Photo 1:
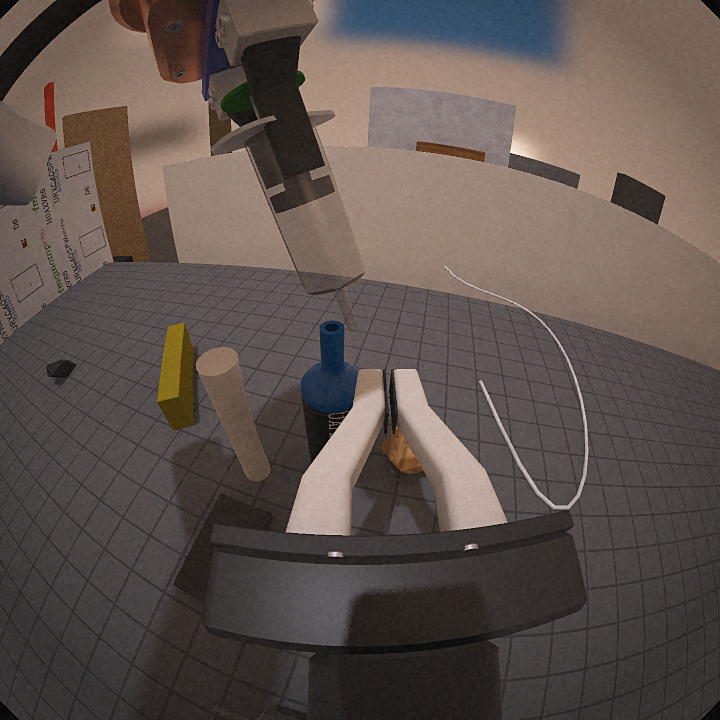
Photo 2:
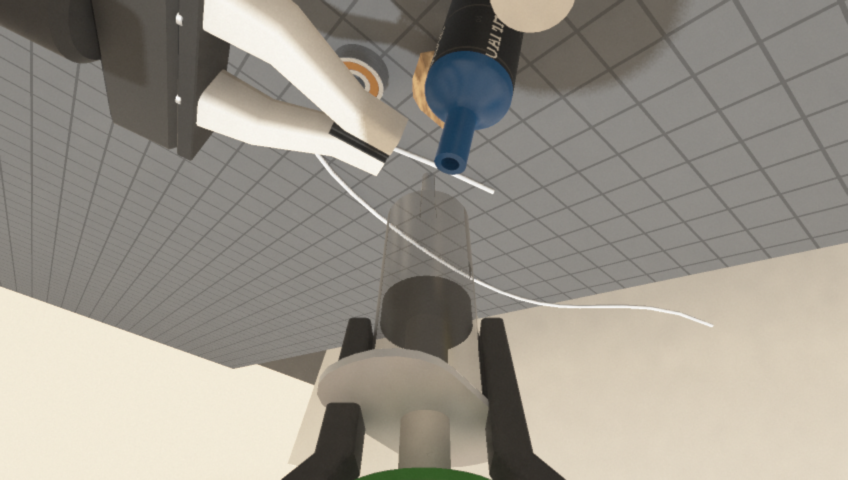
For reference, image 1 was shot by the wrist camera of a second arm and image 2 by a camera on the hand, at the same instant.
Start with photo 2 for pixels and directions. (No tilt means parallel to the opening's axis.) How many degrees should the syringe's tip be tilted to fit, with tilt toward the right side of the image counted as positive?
9°

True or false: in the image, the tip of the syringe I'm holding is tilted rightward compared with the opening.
False

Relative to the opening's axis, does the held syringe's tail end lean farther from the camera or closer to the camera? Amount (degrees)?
18° closer

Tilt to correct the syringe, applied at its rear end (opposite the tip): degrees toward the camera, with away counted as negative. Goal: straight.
-18°

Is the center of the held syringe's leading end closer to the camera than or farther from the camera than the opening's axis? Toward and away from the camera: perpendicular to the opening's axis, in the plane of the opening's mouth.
farther

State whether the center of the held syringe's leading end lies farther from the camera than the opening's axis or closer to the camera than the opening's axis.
farther

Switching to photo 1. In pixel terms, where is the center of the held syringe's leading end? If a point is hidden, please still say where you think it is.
(353, 329)

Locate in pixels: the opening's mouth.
(331, 327)

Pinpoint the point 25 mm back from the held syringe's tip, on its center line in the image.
(332, 273)

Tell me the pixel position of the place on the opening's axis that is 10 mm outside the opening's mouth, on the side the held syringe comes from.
(331, 306)

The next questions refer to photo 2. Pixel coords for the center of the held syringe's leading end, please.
(428, 177)

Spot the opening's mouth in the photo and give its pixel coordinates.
(450, 164)

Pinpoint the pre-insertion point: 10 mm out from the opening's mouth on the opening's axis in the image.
(443, 188)

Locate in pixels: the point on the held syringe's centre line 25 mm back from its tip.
(427, 228)

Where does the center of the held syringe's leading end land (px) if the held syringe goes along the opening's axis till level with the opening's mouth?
(429, 174)

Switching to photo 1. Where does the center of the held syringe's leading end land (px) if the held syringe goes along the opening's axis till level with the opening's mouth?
(353, 332)

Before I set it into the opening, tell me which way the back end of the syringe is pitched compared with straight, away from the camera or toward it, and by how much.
Away from the camera by 4°

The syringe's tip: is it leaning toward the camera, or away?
toward

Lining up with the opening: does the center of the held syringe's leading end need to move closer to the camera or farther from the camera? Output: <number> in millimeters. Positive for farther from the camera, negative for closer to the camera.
3

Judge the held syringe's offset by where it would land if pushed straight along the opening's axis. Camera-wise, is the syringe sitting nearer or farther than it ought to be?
nearer
